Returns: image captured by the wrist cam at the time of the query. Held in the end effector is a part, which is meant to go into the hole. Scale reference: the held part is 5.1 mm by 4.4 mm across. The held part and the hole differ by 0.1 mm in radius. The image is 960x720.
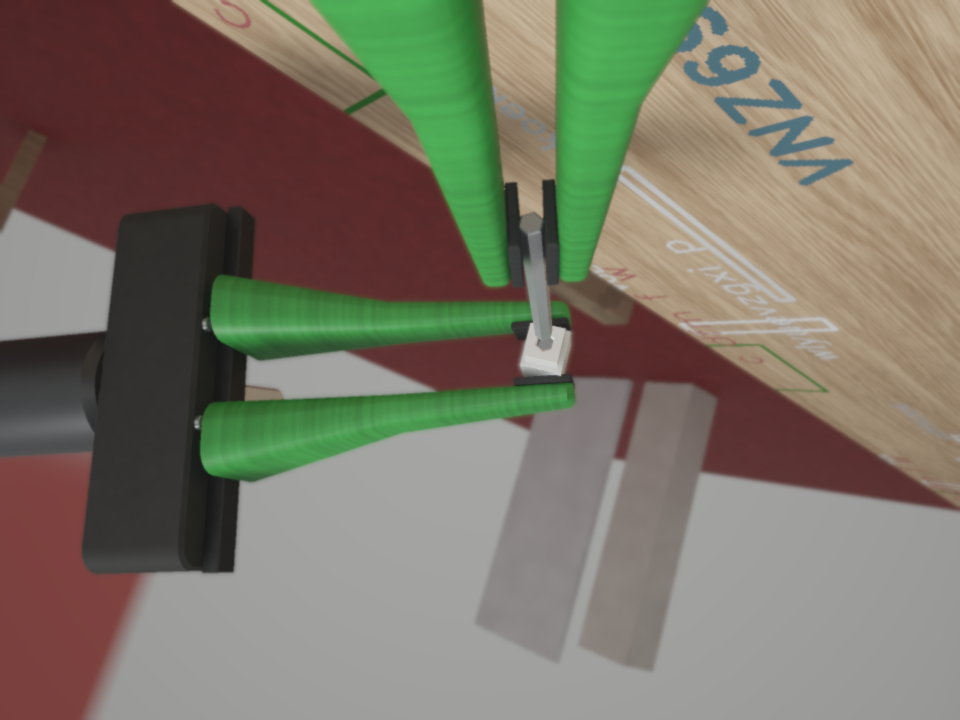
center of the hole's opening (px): (545, 342)
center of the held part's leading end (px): (543, 333)
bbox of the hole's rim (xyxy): [536, 334, 553, 350]
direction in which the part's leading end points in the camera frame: [0.10, 0.24, 0.96]
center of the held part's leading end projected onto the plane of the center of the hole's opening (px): (545, 346)
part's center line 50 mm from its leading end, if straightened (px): (536, 271)
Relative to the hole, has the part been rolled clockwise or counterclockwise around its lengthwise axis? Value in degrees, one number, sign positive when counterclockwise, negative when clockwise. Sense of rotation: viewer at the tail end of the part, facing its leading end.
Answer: 0
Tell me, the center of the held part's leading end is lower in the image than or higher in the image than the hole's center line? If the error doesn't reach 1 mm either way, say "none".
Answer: lower
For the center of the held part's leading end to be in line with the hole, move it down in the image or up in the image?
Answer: up
